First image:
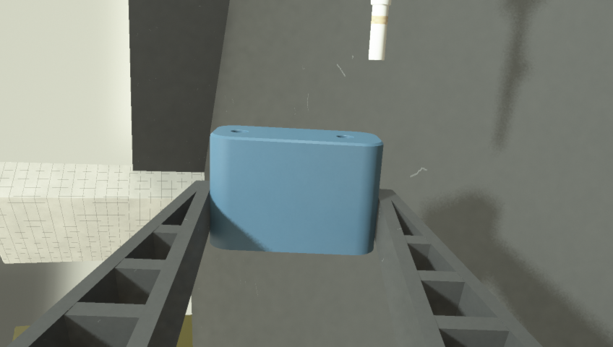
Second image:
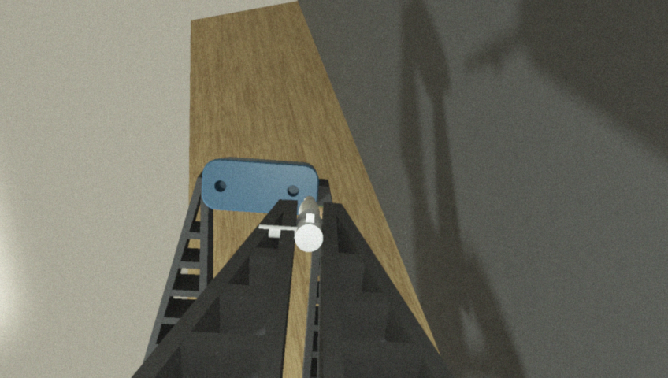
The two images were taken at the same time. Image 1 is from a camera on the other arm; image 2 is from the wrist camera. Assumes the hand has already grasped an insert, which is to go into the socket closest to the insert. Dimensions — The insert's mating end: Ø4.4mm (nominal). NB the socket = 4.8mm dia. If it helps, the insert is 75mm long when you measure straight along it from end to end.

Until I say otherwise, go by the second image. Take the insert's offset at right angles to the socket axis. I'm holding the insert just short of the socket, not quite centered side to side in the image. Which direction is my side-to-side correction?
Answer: Leftward.

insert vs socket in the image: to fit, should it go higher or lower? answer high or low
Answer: high

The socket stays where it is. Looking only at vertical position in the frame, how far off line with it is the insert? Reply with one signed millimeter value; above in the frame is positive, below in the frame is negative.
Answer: -2 mm

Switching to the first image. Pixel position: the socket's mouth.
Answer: (345, 136)

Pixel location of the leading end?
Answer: (376, 59)

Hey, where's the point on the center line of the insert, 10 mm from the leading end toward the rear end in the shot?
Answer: (379, 21)

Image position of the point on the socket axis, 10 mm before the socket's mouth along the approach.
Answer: (347, 101)

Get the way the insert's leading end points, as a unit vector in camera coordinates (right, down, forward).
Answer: [-0.05, 0.97, 0.25]

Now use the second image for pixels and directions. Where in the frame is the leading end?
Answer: (309, 201)

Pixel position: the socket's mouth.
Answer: (293, 191)

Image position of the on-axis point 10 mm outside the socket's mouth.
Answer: (292, 193)

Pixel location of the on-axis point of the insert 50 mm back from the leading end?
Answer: (309, 221)

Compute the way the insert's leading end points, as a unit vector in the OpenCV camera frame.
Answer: [-0.05, -0.10, 0.99]

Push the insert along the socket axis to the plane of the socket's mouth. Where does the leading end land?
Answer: (309, 195)

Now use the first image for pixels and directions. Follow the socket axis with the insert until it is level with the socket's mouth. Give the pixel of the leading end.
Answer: (369, 138)

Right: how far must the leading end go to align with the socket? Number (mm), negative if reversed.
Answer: -7
